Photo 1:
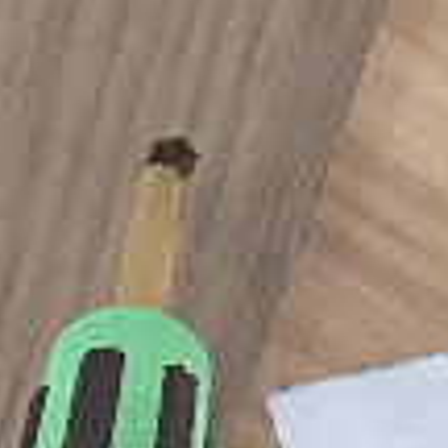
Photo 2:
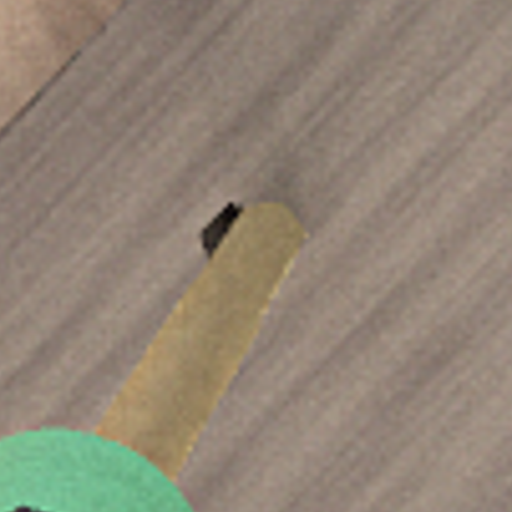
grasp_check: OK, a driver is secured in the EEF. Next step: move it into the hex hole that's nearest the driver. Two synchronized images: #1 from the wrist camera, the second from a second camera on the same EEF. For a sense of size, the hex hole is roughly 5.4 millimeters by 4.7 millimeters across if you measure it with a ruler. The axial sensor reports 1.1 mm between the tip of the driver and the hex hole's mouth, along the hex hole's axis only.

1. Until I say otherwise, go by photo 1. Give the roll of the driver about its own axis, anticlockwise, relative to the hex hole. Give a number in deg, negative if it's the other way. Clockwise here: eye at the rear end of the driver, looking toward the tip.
+19.8
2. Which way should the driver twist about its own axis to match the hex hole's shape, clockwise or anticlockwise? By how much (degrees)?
Clockwise, 19.8 degrees
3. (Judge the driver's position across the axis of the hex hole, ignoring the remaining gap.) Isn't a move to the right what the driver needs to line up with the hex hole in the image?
Yes
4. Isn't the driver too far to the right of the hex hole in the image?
No
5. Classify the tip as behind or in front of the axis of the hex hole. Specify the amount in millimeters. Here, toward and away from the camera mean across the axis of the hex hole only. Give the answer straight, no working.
Behind, 2.2 mm
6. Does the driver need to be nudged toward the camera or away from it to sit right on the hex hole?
Toward it
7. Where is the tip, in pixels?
(159, 181)
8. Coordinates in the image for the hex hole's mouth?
(173, 159)
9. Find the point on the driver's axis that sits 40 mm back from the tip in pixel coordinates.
(122, 415)
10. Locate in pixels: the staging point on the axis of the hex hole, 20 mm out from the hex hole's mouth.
(159, 263)
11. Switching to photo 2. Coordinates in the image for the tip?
(270, 233)
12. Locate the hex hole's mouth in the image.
(241, 243)
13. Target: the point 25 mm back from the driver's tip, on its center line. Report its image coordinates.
(131, 459)
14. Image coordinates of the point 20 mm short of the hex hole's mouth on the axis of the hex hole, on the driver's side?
(132, 410)
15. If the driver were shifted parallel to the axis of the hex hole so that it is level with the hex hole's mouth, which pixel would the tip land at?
(274, 225)
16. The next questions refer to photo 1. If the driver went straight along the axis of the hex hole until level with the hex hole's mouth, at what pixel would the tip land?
(160, 176)
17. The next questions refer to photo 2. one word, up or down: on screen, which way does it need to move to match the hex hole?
down
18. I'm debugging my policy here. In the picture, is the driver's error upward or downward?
Upward
